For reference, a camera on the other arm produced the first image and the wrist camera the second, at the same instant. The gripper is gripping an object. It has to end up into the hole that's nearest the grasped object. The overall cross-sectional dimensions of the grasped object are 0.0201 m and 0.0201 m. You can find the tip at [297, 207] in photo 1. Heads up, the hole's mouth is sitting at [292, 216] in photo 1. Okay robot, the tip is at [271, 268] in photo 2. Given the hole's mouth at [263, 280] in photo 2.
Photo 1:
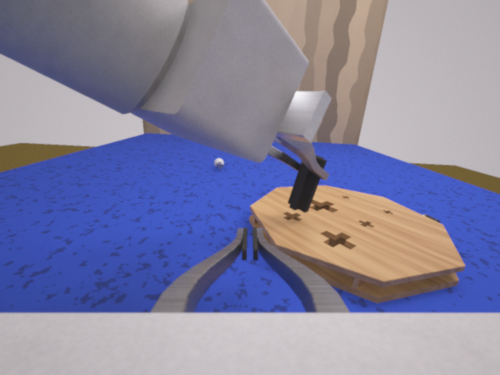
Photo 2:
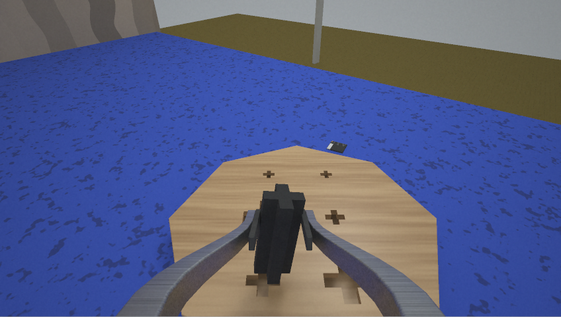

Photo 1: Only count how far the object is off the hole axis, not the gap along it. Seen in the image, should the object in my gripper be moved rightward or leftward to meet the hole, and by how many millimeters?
Leftward, 4 mm
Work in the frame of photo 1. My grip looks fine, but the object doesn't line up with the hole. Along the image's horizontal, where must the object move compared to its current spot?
To the left of it.
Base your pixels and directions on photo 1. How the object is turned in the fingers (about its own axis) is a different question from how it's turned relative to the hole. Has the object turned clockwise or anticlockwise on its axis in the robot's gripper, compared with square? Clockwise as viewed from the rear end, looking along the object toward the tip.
Anticlockwise
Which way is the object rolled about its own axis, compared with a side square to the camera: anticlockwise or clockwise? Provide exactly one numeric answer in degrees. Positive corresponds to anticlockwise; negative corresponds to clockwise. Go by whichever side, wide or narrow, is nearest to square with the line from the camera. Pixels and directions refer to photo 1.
-26.9
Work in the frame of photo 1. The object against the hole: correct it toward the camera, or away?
away
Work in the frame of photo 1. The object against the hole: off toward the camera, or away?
toward the camera
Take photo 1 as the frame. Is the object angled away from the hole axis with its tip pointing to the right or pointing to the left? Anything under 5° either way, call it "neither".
Left
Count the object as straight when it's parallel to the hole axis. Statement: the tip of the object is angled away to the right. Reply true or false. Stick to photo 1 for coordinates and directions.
false
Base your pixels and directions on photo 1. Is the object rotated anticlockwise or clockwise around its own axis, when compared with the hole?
Anticlockwise
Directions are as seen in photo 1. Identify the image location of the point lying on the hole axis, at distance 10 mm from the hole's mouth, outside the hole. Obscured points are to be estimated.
[293, 207]
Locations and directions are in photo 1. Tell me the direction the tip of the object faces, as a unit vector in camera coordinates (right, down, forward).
[-0.24, 0.91, 0.35]
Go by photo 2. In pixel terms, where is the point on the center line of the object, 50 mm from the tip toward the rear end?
[283, 197]
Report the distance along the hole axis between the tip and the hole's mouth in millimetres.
12 mm
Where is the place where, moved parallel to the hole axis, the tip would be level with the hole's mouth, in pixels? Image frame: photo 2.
[272, 281]
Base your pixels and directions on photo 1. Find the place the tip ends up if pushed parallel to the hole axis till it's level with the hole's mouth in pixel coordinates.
[296, 218]
